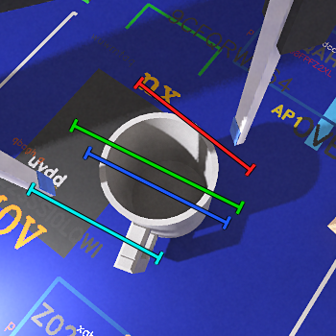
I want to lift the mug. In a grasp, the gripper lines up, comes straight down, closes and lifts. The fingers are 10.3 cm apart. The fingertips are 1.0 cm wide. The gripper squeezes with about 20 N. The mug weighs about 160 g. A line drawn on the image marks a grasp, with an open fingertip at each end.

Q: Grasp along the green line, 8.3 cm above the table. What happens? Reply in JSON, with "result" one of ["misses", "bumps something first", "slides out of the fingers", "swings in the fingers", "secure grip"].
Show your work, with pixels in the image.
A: Open fingertips: (73, 125) and (240, 207)
Way in: clear.
Between the pads: nothing. They close 0.8 cm short of it.
Answer: {"result": "misses"}
